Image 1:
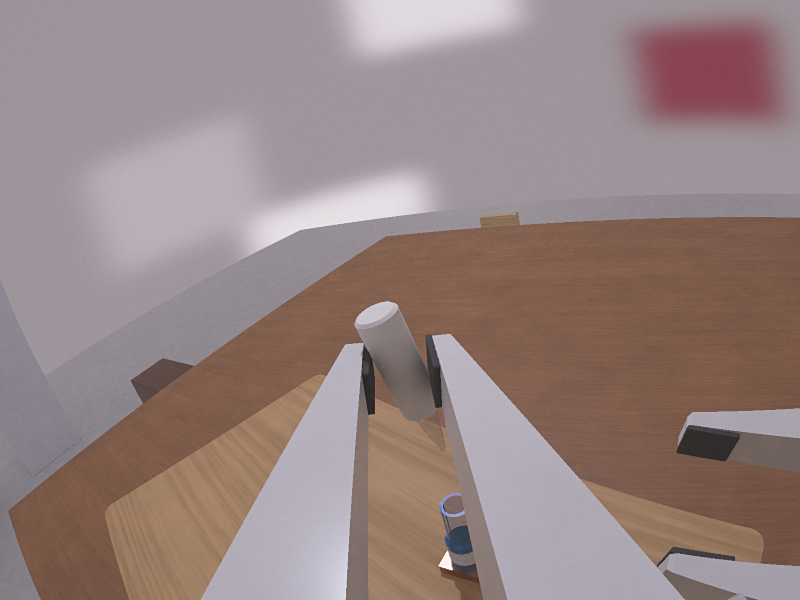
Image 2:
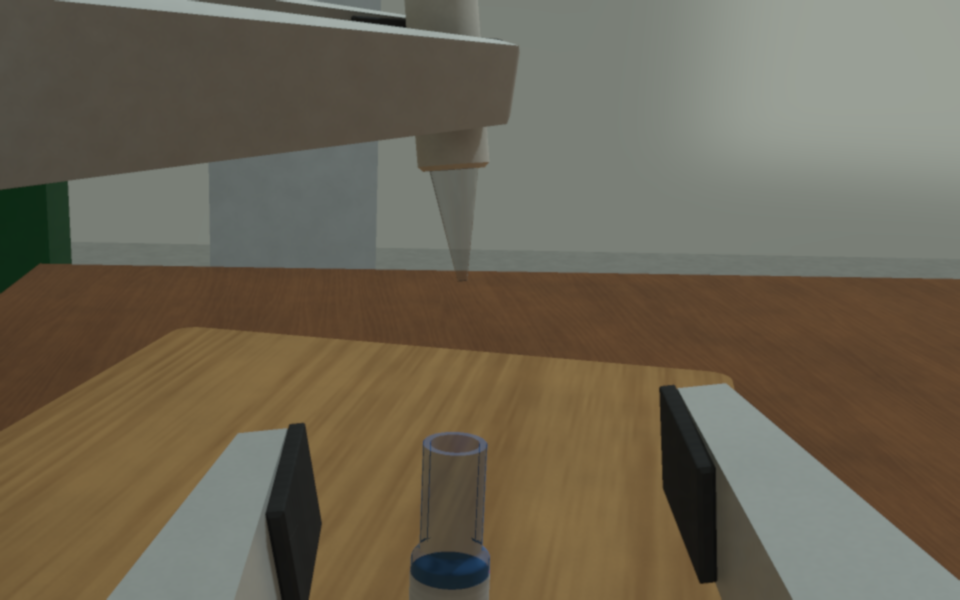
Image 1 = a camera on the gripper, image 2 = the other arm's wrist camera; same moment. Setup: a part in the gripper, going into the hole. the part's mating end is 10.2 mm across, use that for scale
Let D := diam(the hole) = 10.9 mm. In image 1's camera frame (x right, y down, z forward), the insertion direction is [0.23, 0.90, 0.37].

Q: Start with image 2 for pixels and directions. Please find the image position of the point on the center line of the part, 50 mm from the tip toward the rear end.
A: [443, 36]
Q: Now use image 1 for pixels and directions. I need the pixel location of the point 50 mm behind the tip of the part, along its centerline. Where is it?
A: [392, 349]
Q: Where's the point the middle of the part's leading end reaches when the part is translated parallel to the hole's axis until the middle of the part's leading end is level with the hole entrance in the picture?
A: [456, 505]
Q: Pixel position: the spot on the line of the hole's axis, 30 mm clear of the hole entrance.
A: [444, 460]
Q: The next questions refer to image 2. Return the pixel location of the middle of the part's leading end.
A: [462, 280]
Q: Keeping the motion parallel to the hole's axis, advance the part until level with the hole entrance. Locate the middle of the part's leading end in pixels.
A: [455, 444]
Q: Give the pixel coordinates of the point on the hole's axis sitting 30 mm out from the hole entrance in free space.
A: [460, 309]
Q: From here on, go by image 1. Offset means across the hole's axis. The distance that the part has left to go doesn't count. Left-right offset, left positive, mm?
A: -1 mm
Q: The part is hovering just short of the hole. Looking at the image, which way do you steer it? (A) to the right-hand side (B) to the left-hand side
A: B
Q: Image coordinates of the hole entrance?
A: [454, 504]
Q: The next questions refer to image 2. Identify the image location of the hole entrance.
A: [455, 443]
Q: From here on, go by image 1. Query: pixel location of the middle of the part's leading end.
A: [443, 449]
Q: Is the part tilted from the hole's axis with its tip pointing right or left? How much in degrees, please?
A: right, 9.7 degrees
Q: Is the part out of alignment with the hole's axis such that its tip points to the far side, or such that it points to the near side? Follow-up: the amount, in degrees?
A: far side, 0.7 degrees
